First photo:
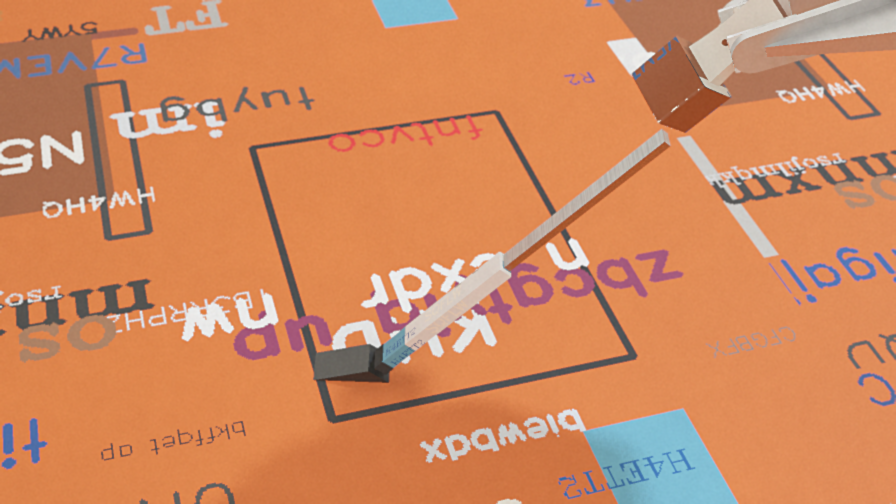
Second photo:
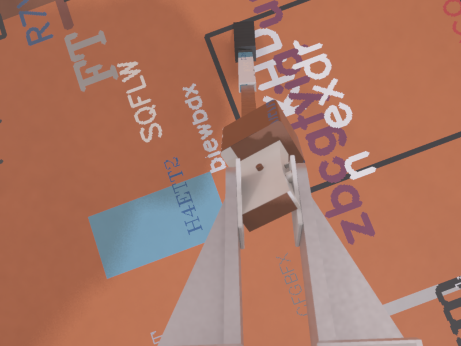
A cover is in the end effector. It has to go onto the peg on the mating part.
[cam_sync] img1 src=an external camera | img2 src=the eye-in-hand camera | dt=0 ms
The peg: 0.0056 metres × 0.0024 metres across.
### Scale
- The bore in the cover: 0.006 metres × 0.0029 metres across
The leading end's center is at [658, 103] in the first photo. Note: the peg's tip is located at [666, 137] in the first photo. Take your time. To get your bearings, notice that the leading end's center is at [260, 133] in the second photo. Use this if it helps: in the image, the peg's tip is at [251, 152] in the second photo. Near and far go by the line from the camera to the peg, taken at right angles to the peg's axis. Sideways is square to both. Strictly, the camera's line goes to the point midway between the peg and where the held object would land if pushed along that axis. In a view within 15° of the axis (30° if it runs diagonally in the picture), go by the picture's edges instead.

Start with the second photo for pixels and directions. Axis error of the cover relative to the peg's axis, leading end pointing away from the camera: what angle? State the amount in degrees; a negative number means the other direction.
0

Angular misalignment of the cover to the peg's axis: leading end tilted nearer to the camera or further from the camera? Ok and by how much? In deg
0°

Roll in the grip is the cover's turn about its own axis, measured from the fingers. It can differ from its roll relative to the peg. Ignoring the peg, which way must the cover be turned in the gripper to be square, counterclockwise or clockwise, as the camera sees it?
It must be turned clockwise in the gripper.

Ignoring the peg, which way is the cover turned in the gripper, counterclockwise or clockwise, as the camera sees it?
It's turned counterclockwise in the gripper.

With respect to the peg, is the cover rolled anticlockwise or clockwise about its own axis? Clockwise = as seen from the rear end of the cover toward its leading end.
Anticlockwise

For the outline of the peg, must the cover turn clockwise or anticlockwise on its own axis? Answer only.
Clockwise

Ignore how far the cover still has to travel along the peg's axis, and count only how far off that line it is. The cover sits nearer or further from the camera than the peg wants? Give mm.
Nearer, 8.1 mm.

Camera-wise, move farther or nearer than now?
Farther
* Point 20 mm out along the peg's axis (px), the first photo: [724, 91]
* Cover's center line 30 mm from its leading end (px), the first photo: [748, 30]
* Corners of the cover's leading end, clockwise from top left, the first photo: [629, 72], [658, 84], [686, 134], [657, 124]
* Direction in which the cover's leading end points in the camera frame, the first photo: [-0.66, 0.54, 0.53]
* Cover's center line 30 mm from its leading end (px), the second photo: [266, 188]
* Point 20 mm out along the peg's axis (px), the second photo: [253, 185]
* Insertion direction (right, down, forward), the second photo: [0.01, -0.49, 0.87]
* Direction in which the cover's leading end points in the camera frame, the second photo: [0.01, -0.49, 0.87]
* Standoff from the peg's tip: 4.9 mm
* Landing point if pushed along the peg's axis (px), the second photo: [259, 126]
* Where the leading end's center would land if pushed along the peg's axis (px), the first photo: [644, 114]

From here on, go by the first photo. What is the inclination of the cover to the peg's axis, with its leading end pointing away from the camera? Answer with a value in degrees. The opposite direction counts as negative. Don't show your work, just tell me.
0
